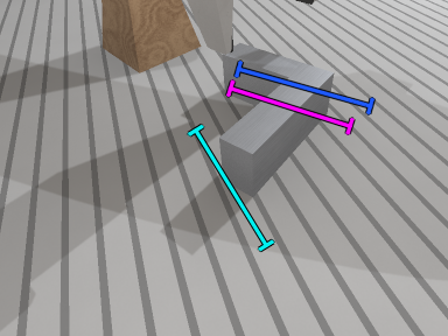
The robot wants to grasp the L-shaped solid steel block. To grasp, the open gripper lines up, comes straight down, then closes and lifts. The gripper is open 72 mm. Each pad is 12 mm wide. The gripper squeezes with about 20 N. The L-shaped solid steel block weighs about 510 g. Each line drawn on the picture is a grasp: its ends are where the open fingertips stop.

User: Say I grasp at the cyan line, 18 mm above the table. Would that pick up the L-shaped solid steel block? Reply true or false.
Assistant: false
